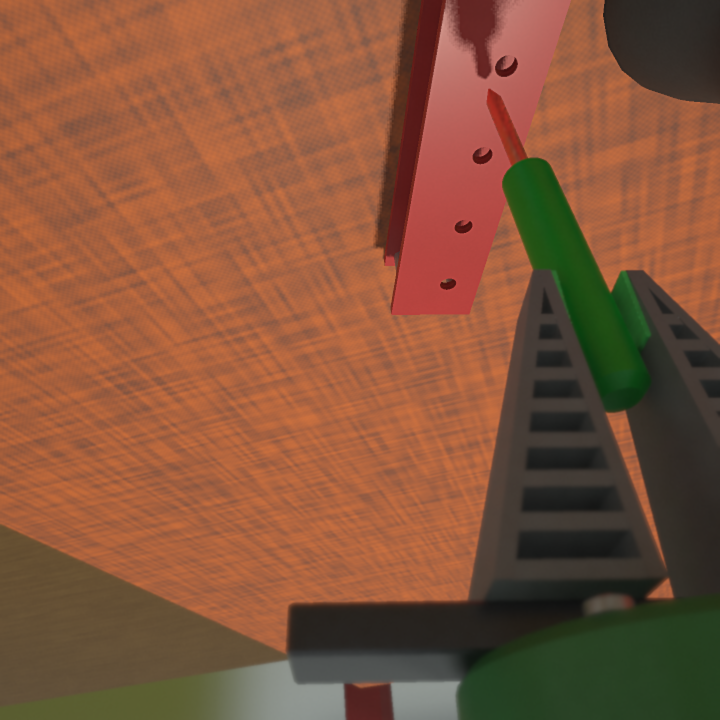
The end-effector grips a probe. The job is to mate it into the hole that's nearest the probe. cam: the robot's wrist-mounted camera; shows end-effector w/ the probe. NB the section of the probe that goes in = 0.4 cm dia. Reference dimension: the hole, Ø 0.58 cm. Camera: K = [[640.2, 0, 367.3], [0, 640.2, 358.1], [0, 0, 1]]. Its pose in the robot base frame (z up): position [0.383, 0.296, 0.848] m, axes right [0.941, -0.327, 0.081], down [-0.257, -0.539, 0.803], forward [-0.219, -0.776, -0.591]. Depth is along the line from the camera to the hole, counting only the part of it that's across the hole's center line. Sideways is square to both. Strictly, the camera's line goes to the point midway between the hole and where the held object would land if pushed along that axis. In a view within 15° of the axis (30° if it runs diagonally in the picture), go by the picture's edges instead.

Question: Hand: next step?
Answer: Shift the probe 6 mm to the right and 2 mm toward the viewer. Then push it straight in.
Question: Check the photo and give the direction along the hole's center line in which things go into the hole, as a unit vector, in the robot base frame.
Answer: [0.00, 0.00, -1.00]
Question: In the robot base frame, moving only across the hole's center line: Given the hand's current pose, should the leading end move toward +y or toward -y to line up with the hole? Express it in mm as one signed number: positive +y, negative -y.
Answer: 2
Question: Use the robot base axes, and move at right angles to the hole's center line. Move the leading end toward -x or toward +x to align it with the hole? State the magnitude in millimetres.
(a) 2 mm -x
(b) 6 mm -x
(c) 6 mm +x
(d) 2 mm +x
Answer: c
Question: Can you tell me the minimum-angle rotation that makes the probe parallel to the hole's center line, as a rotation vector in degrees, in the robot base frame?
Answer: [2, -2, 0]
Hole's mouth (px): [506, 66]
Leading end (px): [489, 89]
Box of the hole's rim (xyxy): [495, 55, 517, 77]
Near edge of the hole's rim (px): [502, 56]
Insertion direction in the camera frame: [-0.08, -0.80, 0.59]
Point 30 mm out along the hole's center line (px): [534, 136]
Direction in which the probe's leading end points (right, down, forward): [-0.10, -0.78, 0.62]
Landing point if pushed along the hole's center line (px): [486, 82]
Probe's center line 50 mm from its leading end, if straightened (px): [535, 221]
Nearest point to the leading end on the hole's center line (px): [509, 73]
